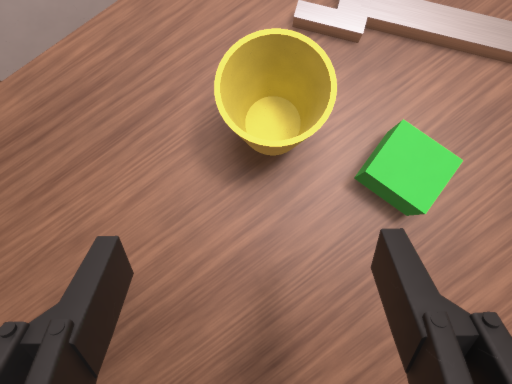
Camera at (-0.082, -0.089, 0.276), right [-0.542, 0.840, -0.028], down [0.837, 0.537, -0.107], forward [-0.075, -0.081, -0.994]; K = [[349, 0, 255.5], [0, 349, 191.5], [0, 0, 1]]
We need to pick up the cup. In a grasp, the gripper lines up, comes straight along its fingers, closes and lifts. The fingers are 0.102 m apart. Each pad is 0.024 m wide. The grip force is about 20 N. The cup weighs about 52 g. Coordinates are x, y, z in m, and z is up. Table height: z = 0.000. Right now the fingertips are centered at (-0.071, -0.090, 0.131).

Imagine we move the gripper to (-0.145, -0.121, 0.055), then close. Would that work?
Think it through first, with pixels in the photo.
Open fingertips: (198, 124) and (355, 118)
Their height above the table: 0.055 m
Way in: clear.
The fingers overlap it by 0.030 m from their tips.
Width at the pads: 0.066 m
Once gripped, the pads press on it about 15° from head-on.
Weight: about 52 g
Center of mass: (273, 109)
The pads can hold that.
Answer: Yes.

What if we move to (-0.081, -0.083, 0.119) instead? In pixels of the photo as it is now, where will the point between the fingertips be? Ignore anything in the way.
(276, 239)

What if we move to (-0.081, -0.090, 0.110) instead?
(264, 230)

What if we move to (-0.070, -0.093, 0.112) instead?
(244, 247)

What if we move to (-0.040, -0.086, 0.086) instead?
(228, 300)
